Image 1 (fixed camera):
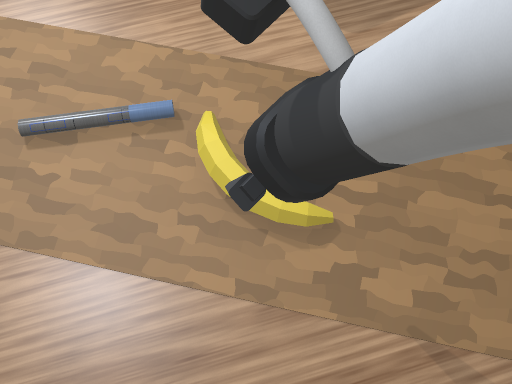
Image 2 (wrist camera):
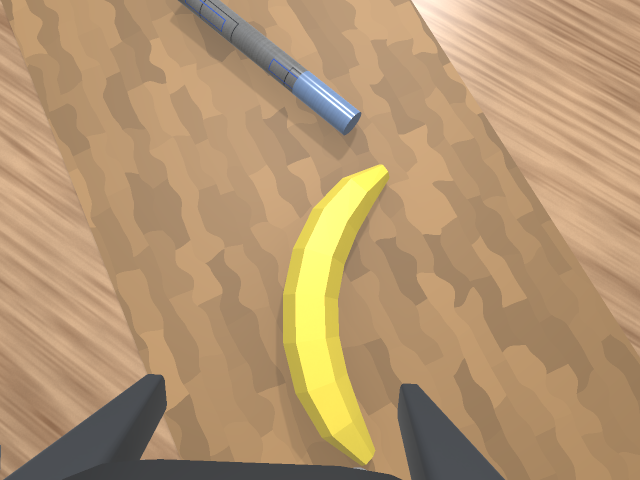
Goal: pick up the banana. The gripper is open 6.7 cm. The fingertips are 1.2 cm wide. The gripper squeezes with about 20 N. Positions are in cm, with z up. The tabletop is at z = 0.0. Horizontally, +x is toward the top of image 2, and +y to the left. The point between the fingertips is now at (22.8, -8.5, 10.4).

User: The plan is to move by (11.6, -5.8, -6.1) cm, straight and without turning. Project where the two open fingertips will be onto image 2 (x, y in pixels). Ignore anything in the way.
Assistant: (348, 124) and (485, 129)

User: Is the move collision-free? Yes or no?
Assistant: Yes
